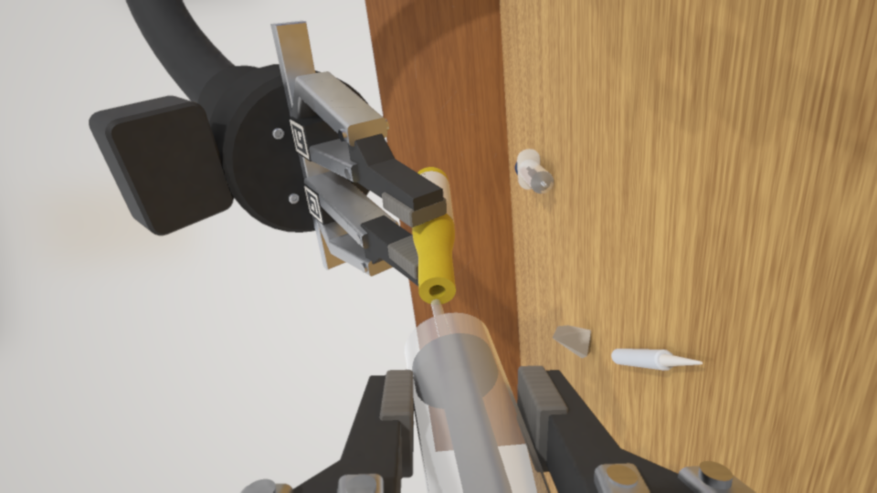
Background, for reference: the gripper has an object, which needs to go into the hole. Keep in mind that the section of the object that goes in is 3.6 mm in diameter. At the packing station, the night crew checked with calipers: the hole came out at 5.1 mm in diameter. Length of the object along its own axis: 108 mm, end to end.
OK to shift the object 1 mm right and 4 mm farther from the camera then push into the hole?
Not yet. That move goes the wrong way. Swing the object's rear end 8 degrees left and 3 degrees farther from the camera, pivoting on its tip. Shift the object 1 mm right and 4 mm closer to the camera. Then push it straight in.
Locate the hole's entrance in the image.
(437, 291)
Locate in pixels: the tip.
(435, 302)
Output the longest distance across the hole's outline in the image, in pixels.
17
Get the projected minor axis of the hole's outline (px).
12
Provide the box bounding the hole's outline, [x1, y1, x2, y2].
[429, 284, 445, 297]
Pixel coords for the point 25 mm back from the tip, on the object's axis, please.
(452, 364)
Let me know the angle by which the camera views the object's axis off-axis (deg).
42
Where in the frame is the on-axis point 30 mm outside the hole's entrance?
(442, 372)
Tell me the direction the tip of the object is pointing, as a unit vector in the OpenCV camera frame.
[-0.19, -0.53, 0.82]
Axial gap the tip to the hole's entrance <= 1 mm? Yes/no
yes
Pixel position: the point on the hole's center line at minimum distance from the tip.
(437, 292)
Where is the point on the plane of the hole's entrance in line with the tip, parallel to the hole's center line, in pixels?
(435, 302)
